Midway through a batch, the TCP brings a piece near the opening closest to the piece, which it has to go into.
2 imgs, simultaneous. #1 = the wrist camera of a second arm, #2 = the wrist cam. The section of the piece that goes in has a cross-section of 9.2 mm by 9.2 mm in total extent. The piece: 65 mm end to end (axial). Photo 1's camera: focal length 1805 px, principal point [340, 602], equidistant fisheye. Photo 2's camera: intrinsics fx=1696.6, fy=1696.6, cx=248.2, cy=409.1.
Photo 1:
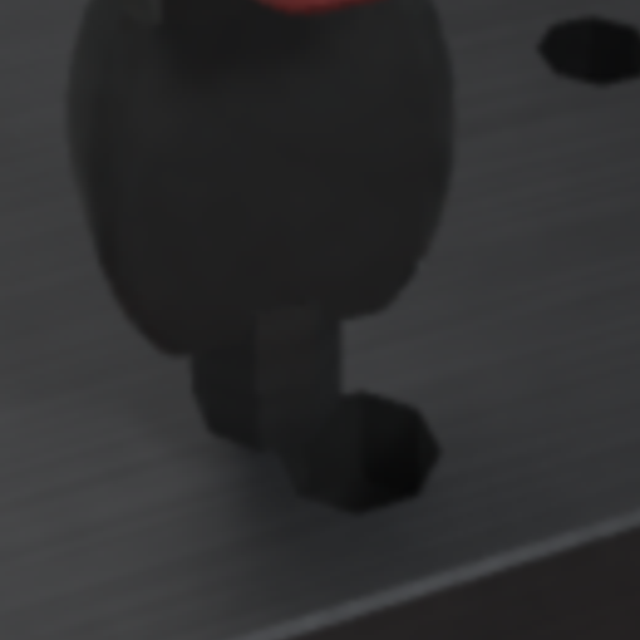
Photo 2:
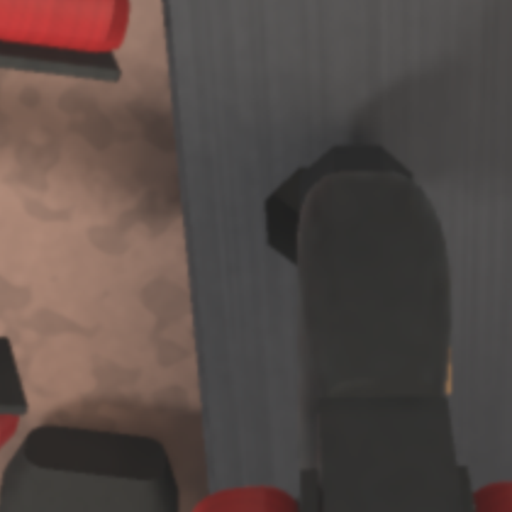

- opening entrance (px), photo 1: [359, 450]
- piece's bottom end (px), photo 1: [266, 400]
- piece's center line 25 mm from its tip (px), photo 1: [261, 103]
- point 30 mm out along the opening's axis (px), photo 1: [350, 106]
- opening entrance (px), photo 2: [326, 219]
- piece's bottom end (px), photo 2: [355, 190]
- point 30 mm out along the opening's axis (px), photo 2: [343, 433]
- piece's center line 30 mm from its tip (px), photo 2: [375, 427]
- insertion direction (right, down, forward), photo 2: [0.00, -0.61, 0.79]
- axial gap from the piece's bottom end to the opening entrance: 5.1 mm
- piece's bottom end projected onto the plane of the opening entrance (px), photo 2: [352, 160]
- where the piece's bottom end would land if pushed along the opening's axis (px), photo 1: [270, 450]
